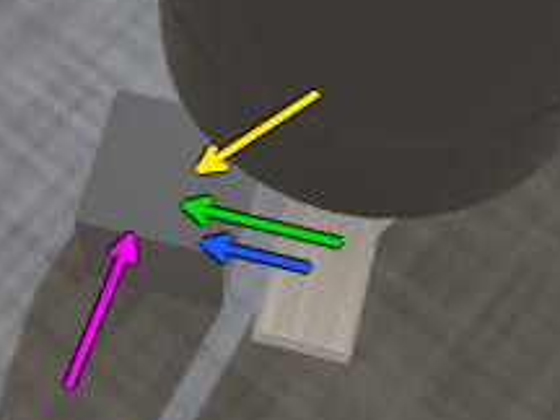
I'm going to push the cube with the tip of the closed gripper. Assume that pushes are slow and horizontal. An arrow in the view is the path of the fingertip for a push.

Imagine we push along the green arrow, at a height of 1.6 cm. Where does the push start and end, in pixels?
From [338, 242] to [186, 205]

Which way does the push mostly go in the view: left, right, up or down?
left

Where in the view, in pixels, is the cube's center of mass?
[170, 201]

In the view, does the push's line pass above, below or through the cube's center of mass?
Through it

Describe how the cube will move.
It slides along with almost no turn.
